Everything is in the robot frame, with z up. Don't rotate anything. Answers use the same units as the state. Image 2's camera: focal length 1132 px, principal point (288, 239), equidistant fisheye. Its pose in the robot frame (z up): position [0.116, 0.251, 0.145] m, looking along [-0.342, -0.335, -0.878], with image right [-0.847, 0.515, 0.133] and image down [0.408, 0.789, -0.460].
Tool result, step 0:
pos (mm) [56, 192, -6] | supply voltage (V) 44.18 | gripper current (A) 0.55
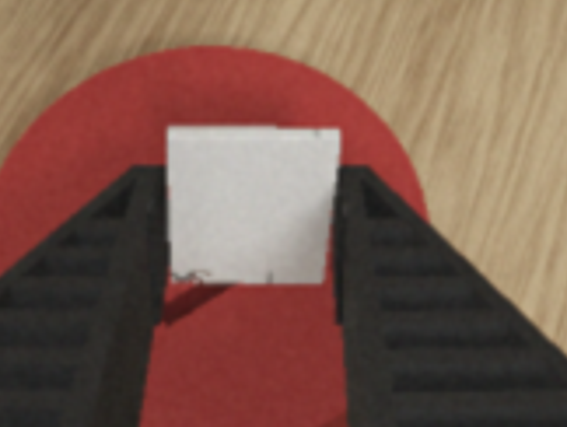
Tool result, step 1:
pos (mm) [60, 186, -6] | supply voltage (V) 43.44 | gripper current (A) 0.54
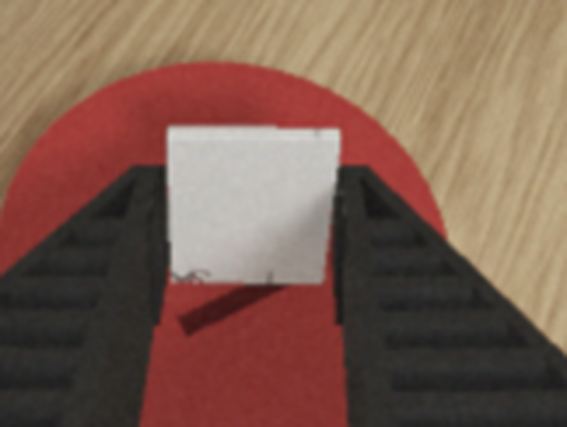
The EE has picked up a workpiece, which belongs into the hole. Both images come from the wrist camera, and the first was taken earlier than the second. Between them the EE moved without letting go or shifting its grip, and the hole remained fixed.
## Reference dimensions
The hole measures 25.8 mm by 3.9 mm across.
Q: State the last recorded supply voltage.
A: 43.44 V

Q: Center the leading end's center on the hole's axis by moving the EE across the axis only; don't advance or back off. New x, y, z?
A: [58, 185, -6]
